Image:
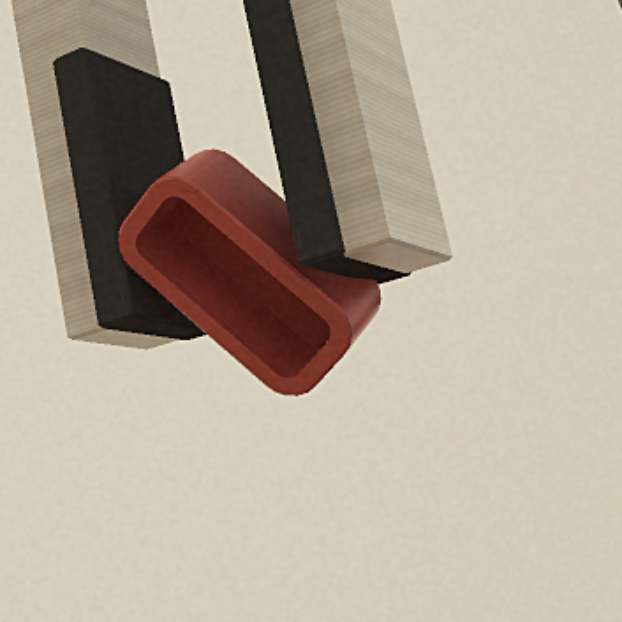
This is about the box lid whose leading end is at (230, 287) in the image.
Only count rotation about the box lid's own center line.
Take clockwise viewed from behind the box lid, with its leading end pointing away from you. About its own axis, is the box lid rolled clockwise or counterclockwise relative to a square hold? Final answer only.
Clockwise

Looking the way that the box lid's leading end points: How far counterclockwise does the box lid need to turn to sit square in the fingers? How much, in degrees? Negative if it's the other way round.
29

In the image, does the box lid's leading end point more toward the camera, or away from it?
Toward
